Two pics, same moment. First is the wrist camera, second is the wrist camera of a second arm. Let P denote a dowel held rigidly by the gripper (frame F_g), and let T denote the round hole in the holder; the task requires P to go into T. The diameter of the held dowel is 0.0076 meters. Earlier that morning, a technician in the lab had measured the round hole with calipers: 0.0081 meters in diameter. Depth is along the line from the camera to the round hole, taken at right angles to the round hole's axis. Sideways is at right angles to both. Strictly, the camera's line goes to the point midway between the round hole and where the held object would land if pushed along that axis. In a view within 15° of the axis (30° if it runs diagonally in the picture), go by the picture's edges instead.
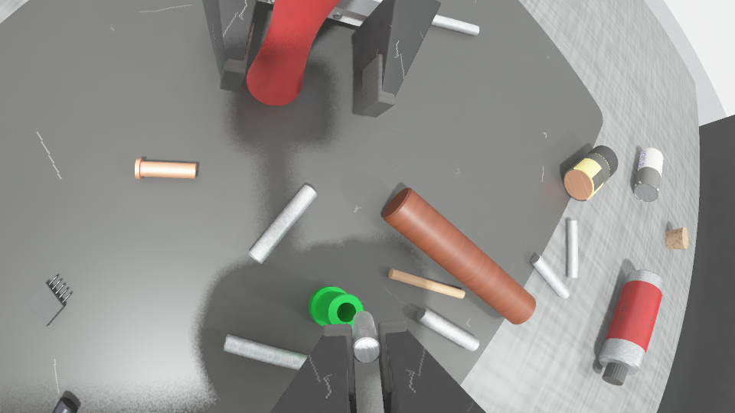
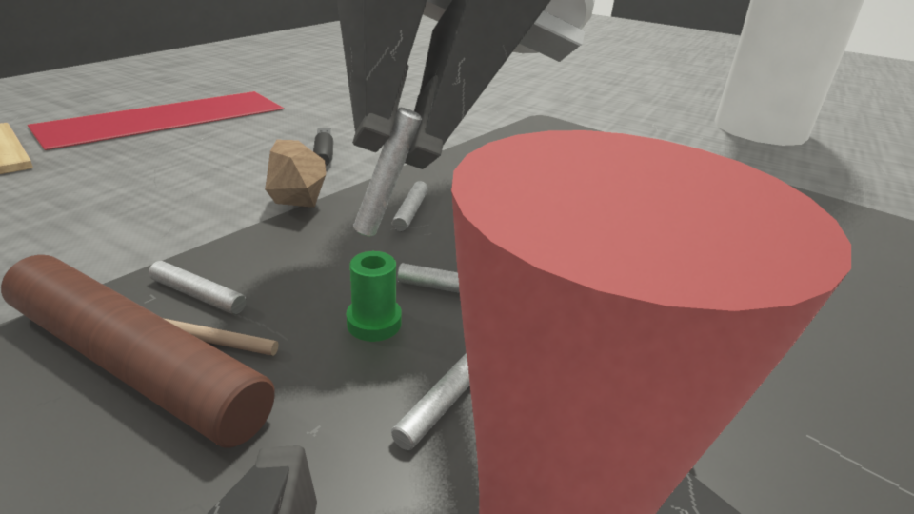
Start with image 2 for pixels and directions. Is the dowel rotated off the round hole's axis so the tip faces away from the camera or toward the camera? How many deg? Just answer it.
3 degrees toward

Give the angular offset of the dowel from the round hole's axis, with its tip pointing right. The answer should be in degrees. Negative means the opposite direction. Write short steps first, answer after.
Tip at [364, 230]
30 mm back along its center line: [397, 145]
If it were straight, that would be at [361, 140]
The difference has a component of 35.7 px right
At about 3.43 px/mm, that's 35.7 / 3.43 = 10.4 mm
Its back end leans asin(10.4 / 30) = 20° that way, so its tip points left
Answer: -20
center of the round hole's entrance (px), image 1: [346, 312]
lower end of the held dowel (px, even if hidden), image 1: [362, 320]
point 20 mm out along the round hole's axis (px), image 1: [365, 318]
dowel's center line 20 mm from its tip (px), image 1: [364, 333]
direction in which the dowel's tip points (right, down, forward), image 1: [-0.04, 0.10, 0.99]
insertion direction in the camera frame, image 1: [-0.38, 0.16, 0.91]
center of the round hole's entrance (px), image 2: [373, 262]
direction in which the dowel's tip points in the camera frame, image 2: [-0.40, 0.82, 0.40]
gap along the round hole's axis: 10.8 mm
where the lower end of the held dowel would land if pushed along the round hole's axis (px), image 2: [365, 259]
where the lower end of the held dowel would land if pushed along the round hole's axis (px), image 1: [353, 317]
